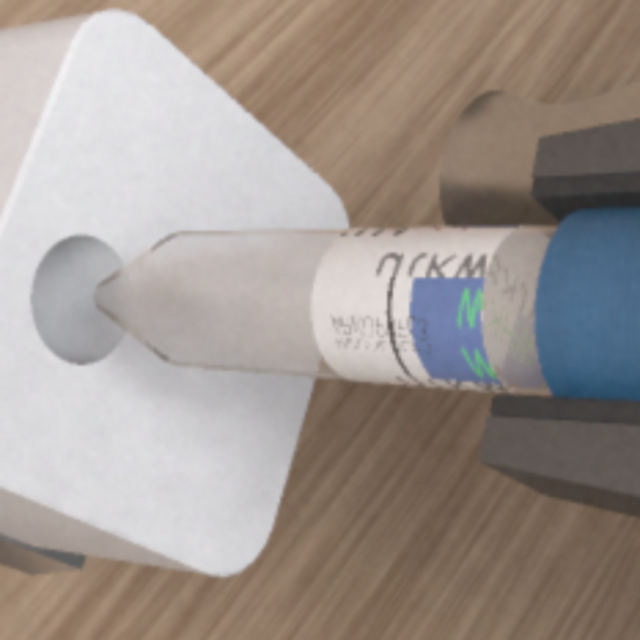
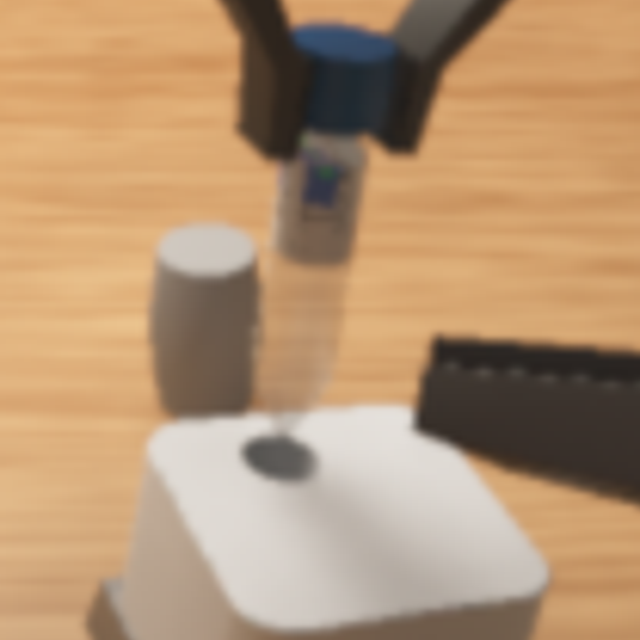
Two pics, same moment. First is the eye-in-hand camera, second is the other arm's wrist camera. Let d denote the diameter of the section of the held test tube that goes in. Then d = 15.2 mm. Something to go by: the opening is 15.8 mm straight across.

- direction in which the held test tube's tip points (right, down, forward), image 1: [-0.81, -0.03, 0.58]
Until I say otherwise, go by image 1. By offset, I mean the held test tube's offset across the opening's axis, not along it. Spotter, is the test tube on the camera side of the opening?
Yes
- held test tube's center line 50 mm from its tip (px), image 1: (455, 307)
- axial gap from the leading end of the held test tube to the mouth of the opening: 5.2 mm
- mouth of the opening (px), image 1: (83, 299)
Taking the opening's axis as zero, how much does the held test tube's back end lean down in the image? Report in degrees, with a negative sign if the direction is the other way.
1
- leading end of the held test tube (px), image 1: (106, 296)
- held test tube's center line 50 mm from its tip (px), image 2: (320, 189)
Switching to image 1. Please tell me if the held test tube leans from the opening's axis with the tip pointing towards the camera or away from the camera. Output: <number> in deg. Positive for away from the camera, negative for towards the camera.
3
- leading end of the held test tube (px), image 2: (282, 430)
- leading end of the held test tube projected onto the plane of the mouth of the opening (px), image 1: (76, 296)
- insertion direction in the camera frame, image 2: [-0.20, 0.90, 0.38]
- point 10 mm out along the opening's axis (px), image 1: (142, 299)
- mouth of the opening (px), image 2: (280, 457)
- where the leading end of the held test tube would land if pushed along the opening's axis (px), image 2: (277, 454)
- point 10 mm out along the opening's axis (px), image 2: (290, 413)
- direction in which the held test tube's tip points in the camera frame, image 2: [-0.15, 0.91, 0.38]
